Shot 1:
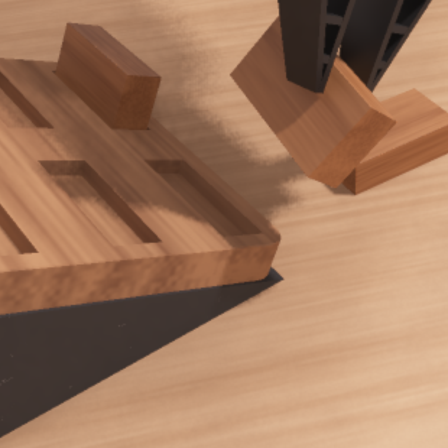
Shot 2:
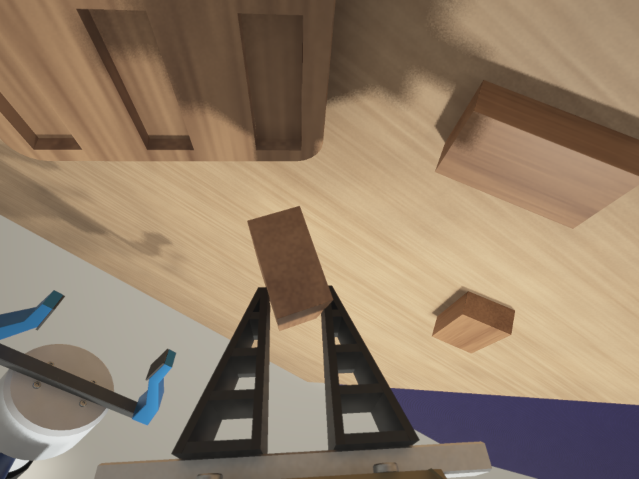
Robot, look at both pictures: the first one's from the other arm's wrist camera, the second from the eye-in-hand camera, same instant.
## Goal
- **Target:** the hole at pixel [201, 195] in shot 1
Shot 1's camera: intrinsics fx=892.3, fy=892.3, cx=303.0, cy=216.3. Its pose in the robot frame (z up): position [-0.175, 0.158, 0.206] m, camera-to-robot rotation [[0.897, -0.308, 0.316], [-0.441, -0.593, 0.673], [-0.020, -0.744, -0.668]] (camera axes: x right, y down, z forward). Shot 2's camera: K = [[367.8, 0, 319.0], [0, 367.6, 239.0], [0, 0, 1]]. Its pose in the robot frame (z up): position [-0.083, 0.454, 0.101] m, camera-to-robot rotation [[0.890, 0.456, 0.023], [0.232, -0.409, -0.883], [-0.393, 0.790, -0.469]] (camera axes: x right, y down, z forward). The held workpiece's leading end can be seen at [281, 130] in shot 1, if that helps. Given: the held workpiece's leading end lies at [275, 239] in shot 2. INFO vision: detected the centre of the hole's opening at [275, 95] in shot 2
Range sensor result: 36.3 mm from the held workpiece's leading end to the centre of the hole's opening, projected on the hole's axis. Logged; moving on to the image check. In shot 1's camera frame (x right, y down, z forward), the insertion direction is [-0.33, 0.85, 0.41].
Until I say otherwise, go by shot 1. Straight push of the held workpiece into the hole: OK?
No. Tilt the held workpiece's tail end 21° to the left and 3° nearer to the camera, pivoting on its leading end. Shift the held workpiece 16.4 mm to the left and 18.4 mm further from the camera. Then slide it straight in.
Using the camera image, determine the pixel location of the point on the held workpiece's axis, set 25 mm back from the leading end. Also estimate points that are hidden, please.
[338, 64]
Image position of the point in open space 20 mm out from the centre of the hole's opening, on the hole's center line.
[219, 140]
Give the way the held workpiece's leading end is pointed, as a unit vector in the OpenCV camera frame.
[-0.65, 0.70, 0.30]
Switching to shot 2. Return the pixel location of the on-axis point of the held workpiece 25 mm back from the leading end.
[300, 316]
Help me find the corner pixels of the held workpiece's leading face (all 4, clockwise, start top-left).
[246, 220], [299, 205], [294, 252], [258, 263]
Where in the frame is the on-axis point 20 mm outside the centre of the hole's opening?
[274, 144]
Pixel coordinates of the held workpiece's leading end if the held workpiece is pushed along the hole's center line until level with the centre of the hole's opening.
[276, 152]
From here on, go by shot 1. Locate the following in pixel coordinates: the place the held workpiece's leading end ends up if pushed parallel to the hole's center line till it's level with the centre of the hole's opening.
[243, 236]
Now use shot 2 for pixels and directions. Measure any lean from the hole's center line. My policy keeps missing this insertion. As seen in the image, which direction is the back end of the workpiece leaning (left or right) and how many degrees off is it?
Right, 18 degrees
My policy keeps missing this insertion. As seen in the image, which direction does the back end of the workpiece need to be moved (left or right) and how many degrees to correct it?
Left, 18 degrees
